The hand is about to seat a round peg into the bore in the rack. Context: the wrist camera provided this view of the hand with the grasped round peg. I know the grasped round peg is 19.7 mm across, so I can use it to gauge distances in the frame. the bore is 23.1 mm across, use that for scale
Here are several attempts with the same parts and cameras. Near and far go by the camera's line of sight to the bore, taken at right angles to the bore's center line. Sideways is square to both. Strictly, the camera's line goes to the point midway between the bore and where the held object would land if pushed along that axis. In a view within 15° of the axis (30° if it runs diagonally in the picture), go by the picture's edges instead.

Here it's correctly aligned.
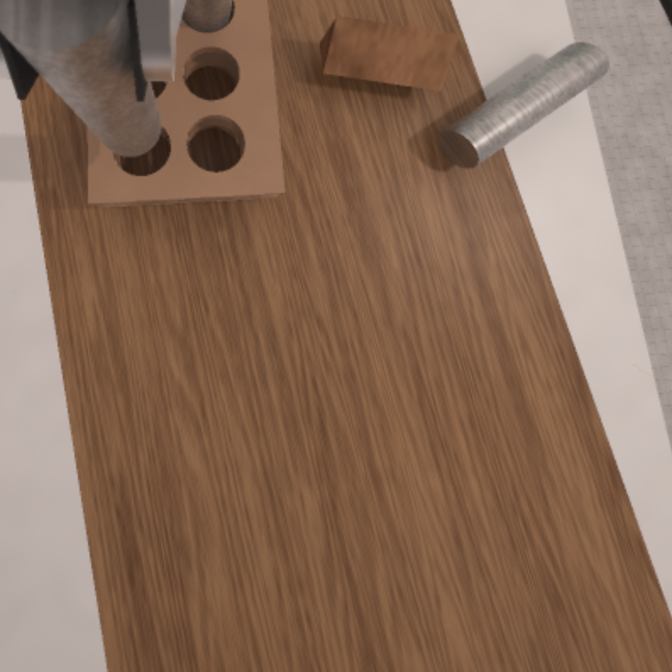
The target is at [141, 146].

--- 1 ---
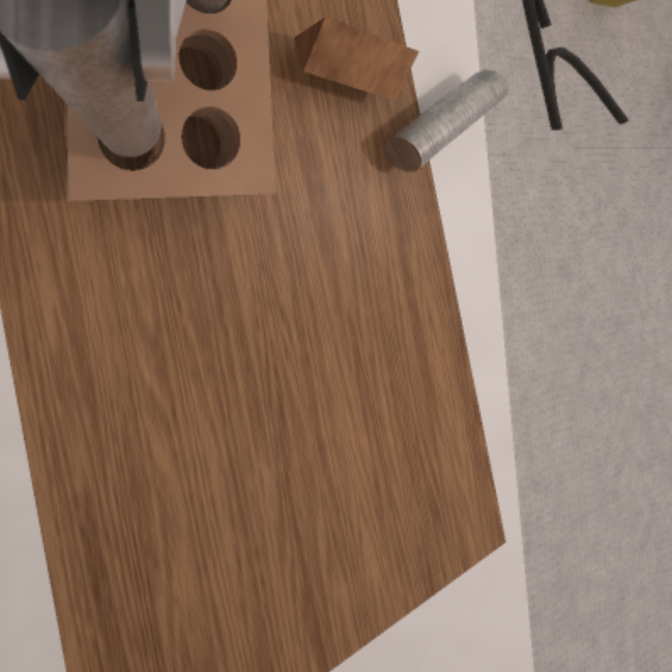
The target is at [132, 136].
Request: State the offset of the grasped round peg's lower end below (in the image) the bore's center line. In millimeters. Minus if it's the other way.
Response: -1.9
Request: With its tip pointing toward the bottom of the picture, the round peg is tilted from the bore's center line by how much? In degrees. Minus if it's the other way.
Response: 5.3
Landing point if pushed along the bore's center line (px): [126, 130]

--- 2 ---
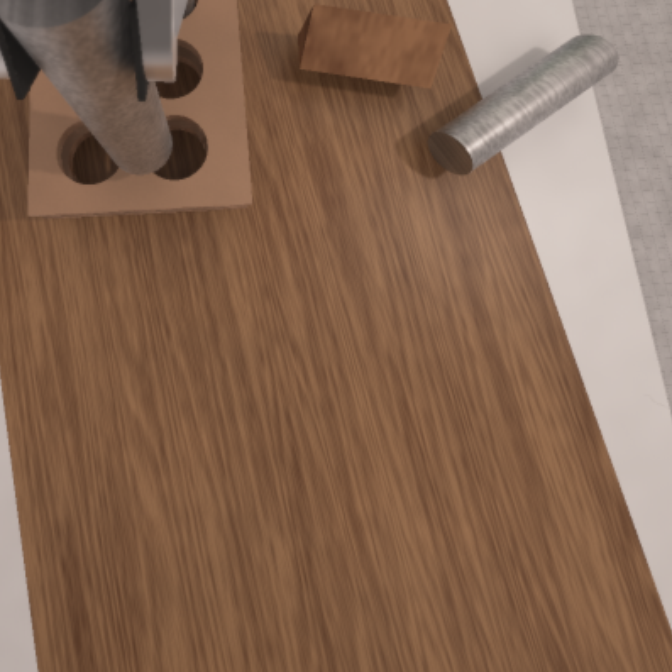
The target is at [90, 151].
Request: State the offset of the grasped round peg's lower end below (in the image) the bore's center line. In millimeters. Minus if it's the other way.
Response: 0.4
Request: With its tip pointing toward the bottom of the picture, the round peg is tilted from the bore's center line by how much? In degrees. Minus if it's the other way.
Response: 7.0
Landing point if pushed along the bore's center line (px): [145, 152]

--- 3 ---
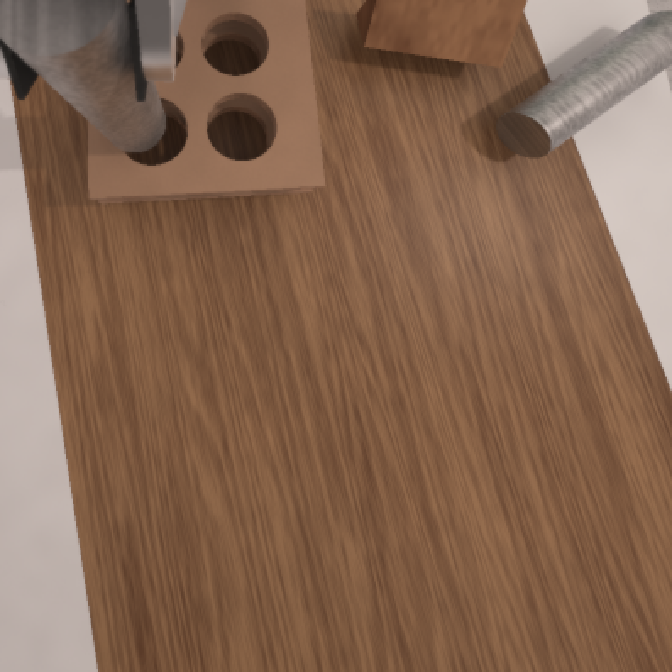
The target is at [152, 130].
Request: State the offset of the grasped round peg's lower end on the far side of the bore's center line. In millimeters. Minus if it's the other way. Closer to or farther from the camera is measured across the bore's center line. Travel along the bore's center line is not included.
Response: 4.0
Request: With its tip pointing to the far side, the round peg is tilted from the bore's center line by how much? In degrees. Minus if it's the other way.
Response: 0.8
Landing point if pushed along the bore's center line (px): [136, 124]

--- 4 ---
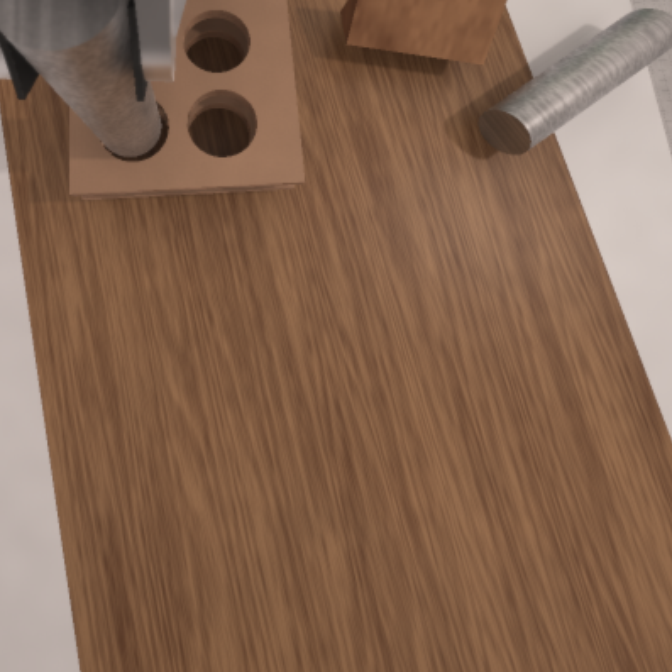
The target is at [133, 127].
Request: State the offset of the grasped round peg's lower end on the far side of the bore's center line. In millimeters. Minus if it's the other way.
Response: -0.3
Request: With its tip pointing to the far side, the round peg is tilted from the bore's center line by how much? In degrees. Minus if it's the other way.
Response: 0.0
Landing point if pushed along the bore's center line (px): [131, 129]

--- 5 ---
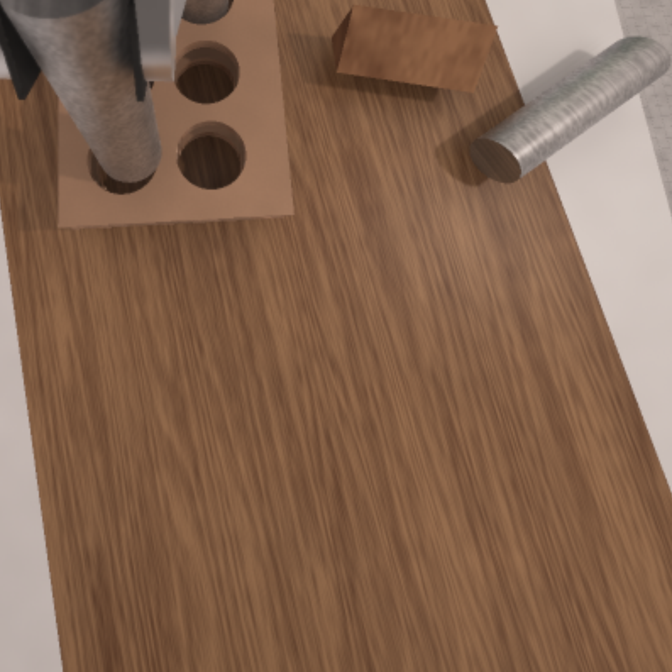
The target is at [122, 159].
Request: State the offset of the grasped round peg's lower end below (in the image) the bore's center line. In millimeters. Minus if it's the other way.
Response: -1.1
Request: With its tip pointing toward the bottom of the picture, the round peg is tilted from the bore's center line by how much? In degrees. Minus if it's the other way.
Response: 9.5
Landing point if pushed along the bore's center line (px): [132, 155]

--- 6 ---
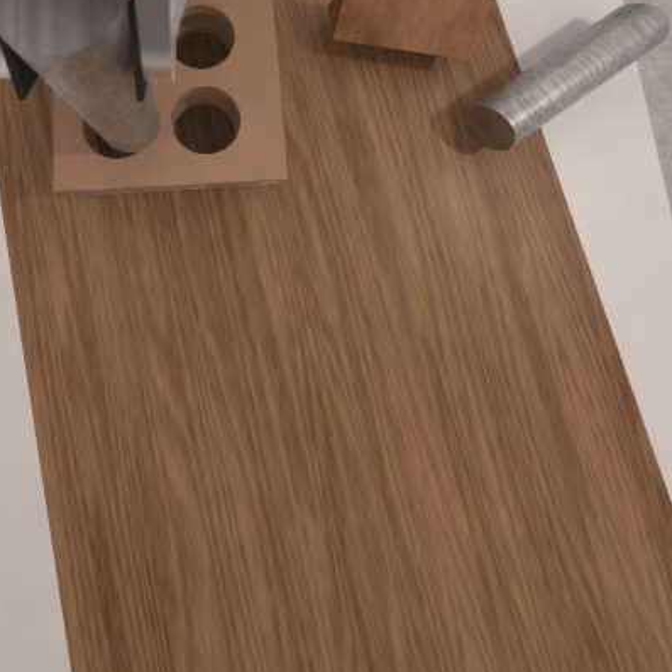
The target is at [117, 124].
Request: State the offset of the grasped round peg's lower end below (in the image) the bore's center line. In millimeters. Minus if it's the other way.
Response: 0.2
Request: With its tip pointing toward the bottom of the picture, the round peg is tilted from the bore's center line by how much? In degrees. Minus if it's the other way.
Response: 0.0
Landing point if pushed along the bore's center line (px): [132, 124]
